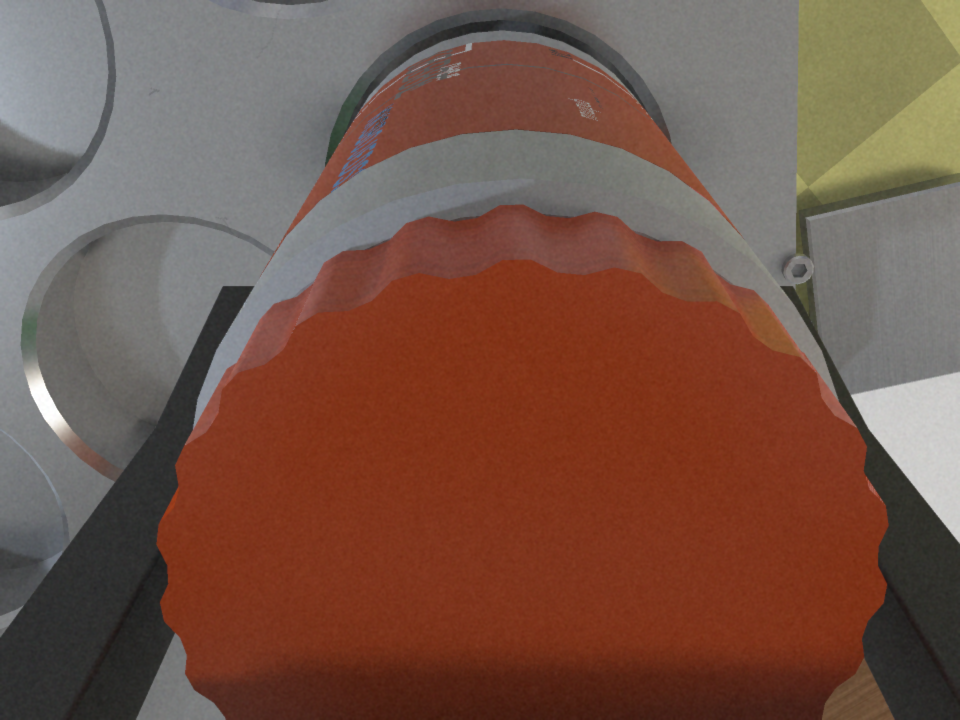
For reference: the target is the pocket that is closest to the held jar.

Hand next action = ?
It's lined up and straight, so slide it straight in.
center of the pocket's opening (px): (499, 194)
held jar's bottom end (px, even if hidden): (500, 199)
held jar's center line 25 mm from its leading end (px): (503, 246)
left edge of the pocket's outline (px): (336, 202)
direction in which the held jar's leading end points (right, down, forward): [0.00, -0.44, 0.90]
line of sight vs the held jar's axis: 16°

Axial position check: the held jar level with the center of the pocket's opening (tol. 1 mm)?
no
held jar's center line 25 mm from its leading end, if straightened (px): (502, 246)
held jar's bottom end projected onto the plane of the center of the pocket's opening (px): (500, 194)
